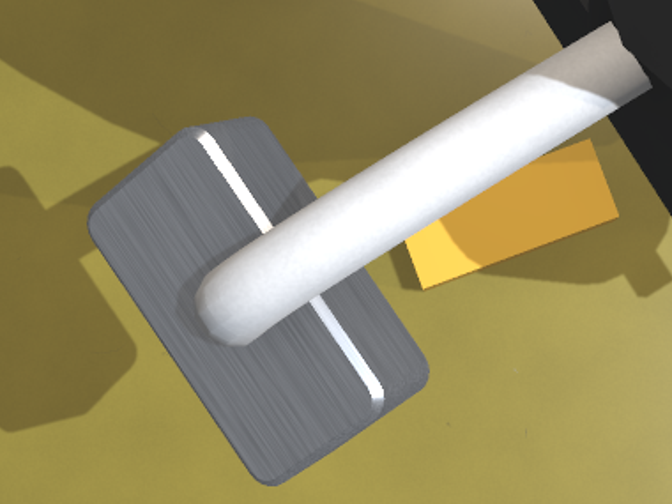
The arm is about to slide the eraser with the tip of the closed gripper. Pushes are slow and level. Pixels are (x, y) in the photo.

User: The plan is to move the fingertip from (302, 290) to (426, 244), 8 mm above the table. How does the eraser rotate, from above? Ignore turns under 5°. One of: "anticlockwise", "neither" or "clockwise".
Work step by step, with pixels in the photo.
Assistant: In the photo, it goes mostly right.
The center of mass is at (506, 215).
The push's line passes through the center of mass.
Pushing right, through the center of mass, slides it with almost no turn.
Answer: neither
